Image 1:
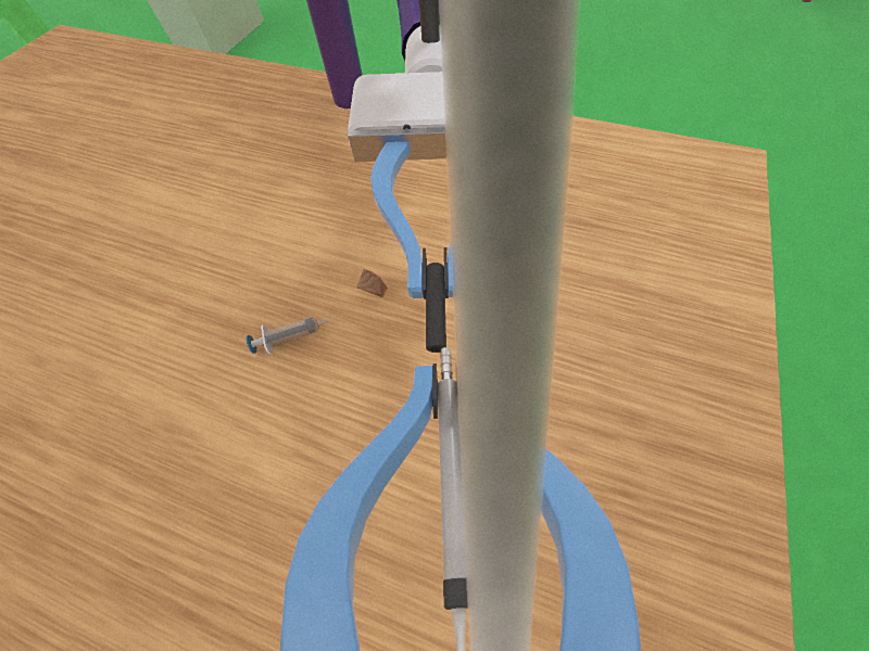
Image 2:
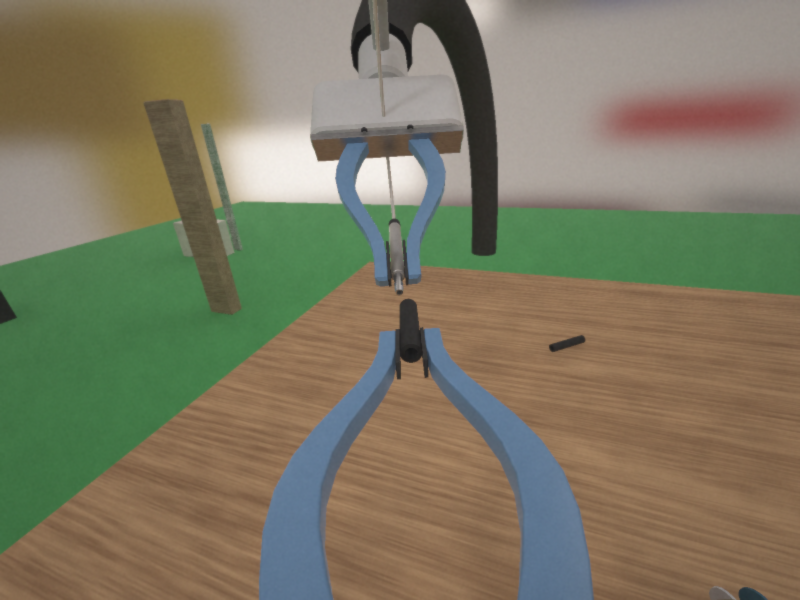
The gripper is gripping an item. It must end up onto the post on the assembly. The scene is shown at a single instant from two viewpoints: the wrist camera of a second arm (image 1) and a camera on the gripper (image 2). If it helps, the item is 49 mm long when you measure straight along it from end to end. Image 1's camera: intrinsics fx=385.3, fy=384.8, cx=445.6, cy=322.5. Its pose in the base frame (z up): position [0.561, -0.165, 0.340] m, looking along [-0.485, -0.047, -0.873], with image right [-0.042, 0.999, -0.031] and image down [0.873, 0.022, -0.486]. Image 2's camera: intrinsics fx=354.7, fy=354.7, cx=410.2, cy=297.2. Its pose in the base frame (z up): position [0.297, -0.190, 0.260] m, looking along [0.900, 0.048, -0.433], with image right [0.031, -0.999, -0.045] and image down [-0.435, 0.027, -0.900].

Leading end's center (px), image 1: (436, 348)
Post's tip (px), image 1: (445, 350)
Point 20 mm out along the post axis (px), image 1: (443, 317)
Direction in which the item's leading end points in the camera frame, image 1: [0.03, 0.88, -0.47]
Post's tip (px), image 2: (399, 292)
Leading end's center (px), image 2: (408, 306)
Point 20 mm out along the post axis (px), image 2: (400, 313)
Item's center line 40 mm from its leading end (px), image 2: (410, 342)
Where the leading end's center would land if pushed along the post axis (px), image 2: (407, 300)
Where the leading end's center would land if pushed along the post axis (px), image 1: (436, 358)

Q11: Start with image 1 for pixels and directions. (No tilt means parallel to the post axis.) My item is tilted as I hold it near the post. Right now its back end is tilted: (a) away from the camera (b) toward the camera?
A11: b

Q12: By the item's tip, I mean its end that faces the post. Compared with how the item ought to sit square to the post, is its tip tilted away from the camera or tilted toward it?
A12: Away from the camera

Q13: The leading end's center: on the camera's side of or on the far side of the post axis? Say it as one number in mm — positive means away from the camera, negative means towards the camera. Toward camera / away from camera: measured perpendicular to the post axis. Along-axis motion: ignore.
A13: 6.6

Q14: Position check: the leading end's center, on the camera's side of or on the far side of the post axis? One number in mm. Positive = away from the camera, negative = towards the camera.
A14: 6.6
